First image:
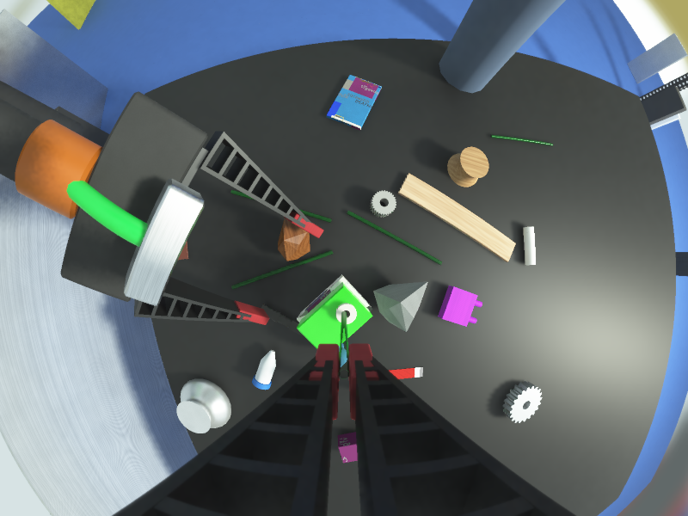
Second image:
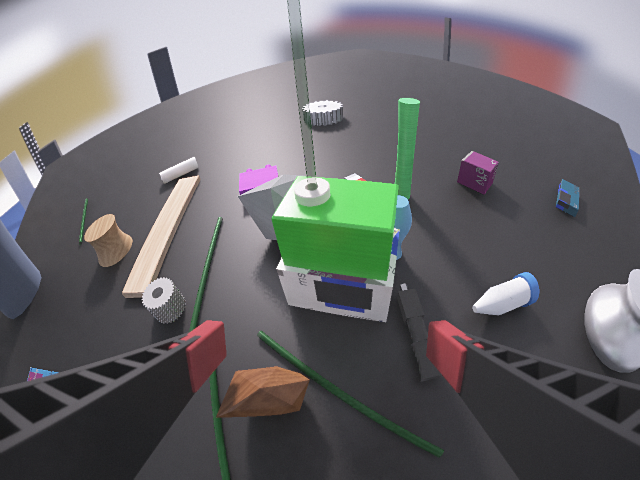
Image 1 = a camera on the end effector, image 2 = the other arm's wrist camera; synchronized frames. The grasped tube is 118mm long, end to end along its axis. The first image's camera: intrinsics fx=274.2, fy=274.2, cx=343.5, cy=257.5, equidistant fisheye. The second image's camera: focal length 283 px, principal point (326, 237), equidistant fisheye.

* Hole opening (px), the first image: (346, 314)
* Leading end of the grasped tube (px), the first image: (344, 313)
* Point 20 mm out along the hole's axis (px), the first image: (347, 319)
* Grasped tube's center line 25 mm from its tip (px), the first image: (344, 320)
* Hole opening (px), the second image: (311, 186)
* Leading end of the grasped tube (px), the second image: (312, 188)
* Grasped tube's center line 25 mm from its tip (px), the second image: (307, 139)
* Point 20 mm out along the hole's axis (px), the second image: (306, 148)
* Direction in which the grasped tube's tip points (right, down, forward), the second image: [0.06, 0.70, 0.71]
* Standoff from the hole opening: 0.2 mm
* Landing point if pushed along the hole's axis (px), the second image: (312, 188)
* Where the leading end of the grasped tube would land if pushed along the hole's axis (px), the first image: (343, 313)

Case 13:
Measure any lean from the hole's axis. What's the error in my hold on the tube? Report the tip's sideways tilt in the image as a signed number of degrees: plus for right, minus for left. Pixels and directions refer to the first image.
1.9°

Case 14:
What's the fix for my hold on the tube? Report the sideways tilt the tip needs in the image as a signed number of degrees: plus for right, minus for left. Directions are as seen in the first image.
-1.9°

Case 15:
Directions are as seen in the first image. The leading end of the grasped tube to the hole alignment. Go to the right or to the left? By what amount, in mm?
1.8 mm right

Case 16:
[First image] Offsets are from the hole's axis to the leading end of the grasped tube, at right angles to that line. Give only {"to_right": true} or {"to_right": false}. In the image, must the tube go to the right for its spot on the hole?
{"to_right": true}

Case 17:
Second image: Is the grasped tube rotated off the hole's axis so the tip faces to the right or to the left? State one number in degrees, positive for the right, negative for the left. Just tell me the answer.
-0.8
